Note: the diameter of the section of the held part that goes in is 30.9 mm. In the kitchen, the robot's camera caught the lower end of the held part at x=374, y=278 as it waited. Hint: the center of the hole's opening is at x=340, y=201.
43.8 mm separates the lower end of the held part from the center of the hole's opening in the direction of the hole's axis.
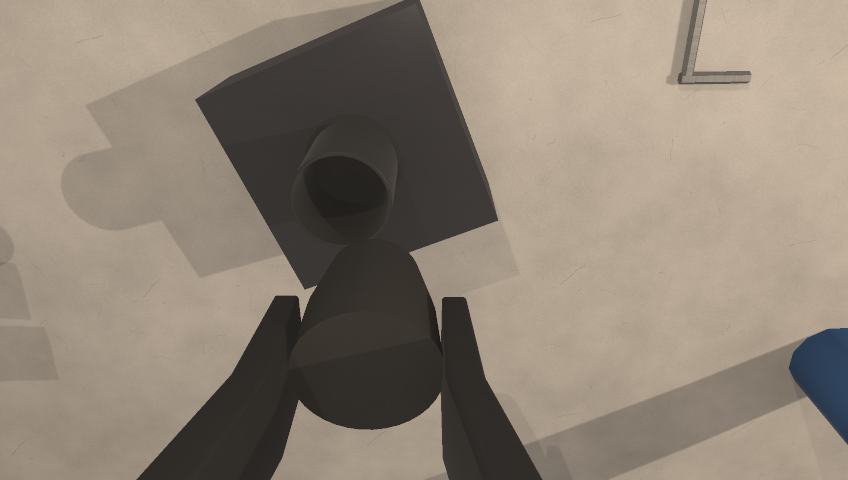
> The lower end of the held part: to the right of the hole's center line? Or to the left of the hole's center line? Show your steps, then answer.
Leading end at x=374, y=278, hole at x=340, y=201
Gap along the axis ≈ 43.8 mm
Pushed straight in, it lands at x=385, y=211
Its miss has a component of 45.4 px to the right
Scale that way ≈ 3.07 px/mm
Offset = 45.4 / 3.07 = 14.8 mm
So: Right
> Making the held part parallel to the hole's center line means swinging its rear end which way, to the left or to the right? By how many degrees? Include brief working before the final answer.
Leading end at x=374, y=278
30 mm back along its center line: x=368, y=353
If it were straight, that would be at x=363, y=347
The difference has a component of 6.7 px to the right
At about 4.58 px/mm, that's 6.7 / 4.58 = 1.5 mm
Its rear end leans asin(1.5 / 30) = 3° that way, so its leading end points to the left
So: 3° left
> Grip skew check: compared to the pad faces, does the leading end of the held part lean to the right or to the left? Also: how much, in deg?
2° left
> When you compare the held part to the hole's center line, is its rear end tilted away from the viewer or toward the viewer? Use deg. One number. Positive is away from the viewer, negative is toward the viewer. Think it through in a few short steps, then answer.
If it were straight, the held part would be seen about 30° from end-on
It's seen about 33° from end-on
Its rear end leans 33 - 30 = 3° away from the viewer, so its leading end points toward the viewer
So: 3
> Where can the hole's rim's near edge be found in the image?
x=350, y=157
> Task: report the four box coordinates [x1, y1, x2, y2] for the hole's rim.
[292, 155, 388, 244]
